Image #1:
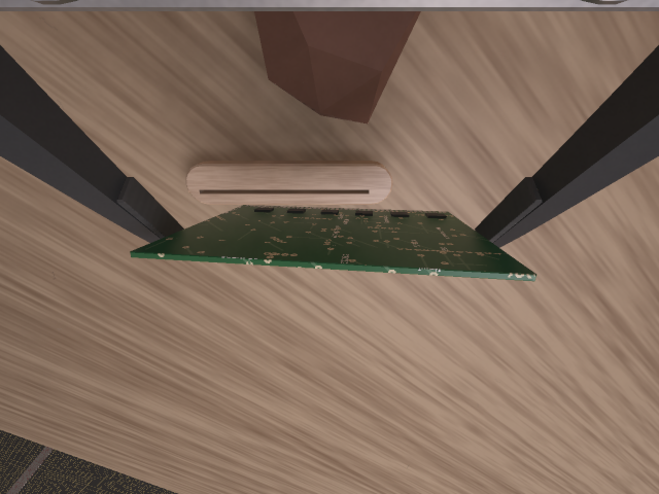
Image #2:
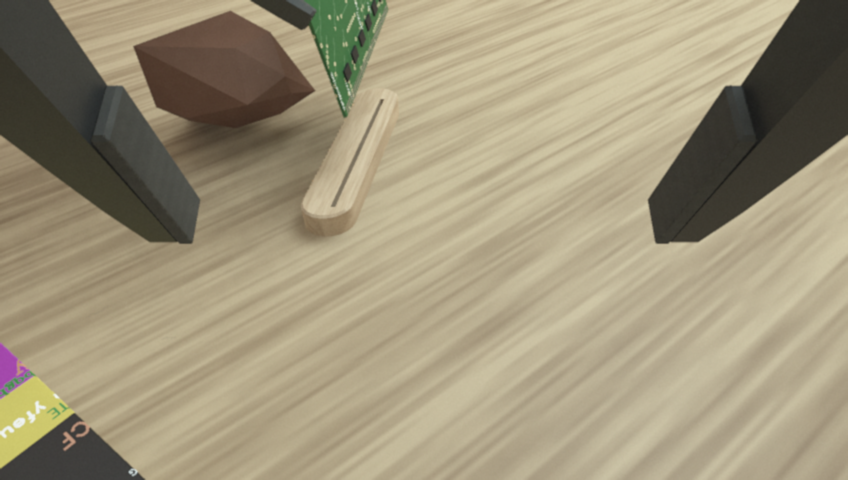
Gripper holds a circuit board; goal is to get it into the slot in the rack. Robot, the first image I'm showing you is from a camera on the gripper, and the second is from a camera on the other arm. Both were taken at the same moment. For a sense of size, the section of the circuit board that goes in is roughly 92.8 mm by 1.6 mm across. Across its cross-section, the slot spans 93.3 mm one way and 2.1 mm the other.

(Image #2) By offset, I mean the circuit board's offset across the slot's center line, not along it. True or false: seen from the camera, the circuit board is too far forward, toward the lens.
False

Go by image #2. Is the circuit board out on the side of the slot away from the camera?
Yes
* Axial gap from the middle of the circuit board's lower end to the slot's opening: 30 mm

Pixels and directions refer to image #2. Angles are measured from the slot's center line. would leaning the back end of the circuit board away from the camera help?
yes

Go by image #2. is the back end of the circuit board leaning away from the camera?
no

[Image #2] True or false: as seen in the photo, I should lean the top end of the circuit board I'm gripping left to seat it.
False

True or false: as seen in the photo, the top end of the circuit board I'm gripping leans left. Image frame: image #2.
True
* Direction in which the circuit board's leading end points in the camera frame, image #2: [0.22, 0.67, 0.71]
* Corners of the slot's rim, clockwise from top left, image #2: (379, 100), (383, 100), (336, 204), (331, 203)
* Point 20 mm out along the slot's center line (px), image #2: (355, 108)
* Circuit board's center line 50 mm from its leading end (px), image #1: (325, 242)
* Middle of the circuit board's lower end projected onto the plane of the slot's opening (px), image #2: (375, 114)
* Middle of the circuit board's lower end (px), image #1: (341, 209)
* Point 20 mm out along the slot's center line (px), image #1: (278, 203)
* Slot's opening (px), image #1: (284, 191)
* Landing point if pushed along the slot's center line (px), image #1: (339, 191)
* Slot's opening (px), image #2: (360, 146)
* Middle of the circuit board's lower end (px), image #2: (368, 58)

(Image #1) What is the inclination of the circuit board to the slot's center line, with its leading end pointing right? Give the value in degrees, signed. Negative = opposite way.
9

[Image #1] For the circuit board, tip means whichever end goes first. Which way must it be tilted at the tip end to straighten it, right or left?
left
